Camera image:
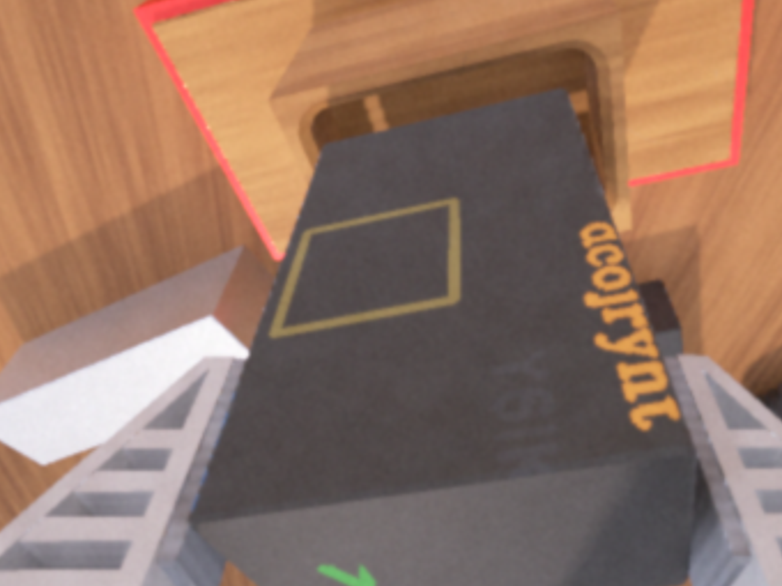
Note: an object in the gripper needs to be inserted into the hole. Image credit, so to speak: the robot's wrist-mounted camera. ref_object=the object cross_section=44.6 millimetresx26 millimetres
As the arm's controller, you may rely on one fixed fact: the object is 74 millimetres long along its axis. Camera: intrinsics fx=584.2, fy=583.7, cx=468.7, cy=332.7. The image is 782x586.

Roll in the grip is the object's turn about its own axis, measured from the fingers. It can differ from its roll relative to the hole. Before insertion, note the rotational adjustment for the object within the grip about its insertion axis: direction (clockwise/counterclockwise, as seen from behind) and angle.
Clockwise, 13.9°
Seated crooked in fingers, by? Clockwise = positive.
-13.9°
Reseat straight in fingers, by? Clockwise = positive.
+13.9°
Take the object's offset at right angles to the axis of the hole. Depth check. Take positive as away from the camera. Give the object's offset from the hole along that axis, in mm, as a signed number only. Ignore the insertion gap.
+2.1
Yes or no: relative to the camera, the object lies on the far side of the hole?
Yes
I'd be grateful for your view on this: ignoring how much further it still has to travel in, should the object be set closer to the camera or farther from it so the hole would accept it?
closer
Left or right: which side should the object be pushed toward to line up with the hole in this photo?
right
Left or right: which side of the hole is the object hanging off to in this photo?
left
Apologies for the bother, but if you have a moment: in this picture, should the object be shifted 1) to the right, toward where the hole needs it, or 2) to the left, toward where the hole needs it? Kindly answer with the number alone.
1
